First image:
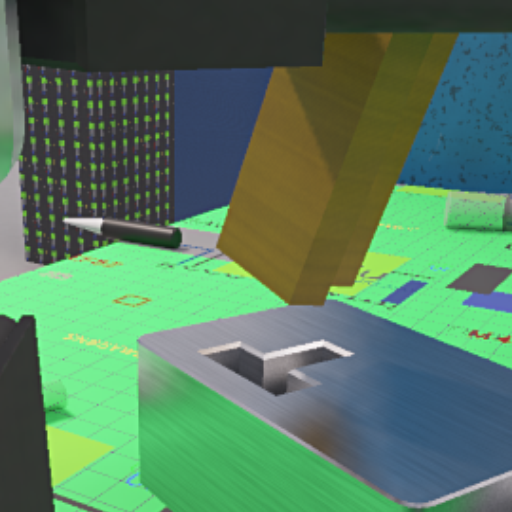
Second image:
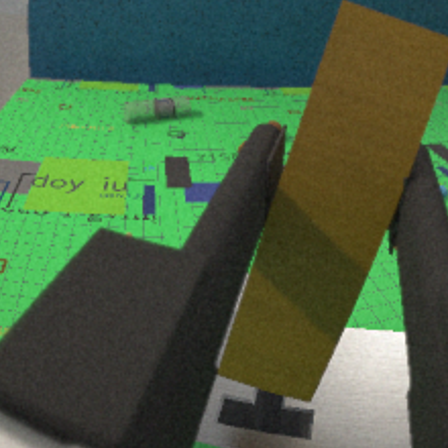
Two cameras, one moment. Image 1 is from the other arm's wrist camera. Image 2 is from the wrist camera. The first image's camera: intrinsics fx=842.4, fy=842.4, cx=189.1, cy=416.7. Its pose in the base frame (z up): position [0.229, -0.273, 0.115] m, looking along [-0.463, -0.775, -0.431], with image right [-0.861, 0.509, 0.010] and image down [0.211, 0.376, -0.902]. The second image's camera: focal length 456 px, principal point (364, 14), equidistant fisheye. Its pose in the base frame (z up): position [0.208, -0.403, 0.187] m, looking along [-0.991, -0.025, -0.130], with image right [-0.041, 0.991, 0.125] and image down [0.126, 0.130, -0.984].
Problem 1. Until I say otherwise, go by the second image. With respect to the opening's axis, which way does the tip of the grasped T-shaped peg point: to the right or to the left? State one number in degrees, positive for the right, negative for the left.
-14
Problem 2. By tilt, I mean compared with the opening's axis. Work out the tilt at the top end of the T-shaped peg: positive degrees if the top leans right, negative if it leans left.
+14°
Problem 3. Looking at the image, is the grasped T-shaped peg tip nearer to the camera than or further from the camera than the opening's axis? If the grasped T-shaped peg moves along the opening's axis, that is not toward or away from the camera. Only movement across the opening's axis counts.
Further
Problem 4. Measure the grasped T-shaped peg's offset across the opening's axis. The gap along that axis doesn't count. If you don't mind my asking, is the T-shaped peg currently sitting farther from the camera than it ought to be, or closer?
farther
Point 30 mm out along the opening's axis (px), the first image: (296, 233)
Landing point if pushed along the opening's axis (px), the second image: (269, 393)
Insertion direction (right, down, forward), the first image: [-0.01, 0.90, 0.43]
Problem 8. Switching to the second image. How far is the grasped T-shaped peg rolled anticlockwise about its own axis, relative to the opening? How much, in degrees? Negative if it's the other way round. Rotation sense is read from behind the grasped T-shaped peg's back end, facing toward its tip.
1
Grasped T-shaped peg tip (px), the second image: (269, 362)
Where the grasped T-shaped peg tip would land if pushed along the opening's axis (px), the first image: (292, 357)
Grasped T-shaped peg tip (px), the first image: (297, 277)
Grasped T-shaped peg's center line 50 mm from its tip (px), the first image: (384, 50)
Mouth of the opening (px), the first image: (288, 359)
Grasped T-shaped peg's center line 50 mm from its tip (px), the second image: (316, 238)
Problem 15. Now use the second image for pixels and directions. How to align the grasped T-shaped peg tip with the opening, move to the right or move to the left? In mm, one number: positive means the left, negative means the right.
0.0
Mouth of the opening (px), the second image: (269, 397)
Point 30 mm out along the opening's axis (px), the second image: (269, 346)
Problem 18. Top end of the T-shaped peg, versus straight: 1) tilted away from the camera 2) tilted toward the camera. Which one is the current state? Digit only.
1
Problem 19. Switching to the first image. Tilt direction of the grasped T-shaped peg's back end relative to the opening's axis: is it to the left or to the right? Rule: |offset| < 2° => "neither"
Right
